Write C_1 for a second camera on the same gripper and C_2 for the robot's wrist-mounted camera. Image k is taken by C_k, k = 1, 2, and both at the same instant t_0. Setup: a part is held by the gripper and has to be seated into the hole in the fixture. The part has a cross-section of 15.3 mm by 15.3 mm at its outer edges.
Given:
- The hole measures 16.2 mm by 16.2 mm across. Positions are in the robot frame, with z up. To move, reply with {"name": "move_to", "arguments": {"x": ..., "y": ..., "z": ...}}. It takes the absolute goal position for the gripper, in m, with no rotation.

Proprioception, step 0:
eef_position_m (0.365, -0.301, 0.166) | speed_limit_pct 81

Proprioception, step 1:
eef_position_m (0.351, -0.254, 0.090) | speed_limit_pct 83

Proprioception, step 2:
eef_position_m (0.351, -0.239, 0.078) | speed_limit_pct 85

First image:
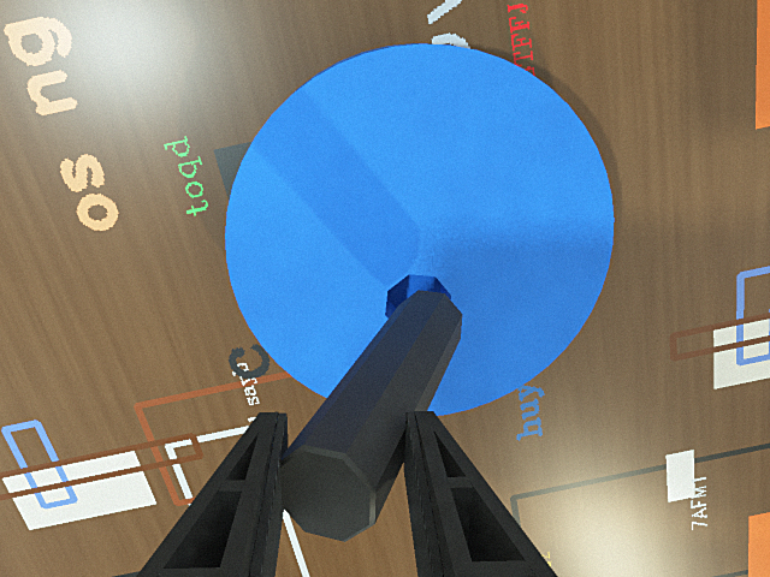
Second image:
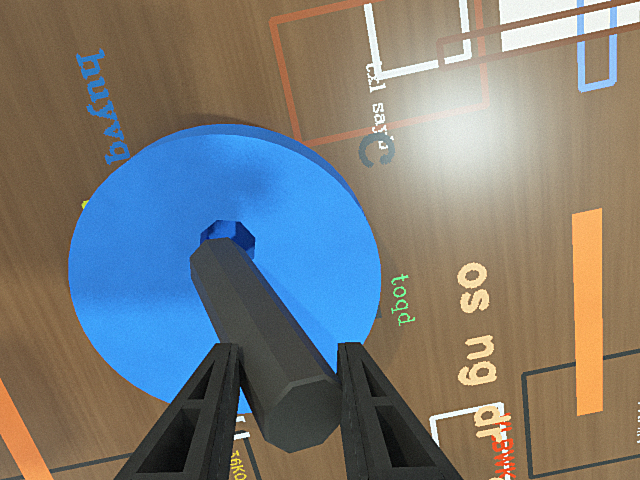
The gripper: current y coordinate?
-0.239 m

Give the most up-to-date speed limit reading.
85%

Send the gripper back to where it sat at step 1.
{"name": "move_to", "arguments": {"x": 0.351, "y": -0.254, "z": 0.090}}
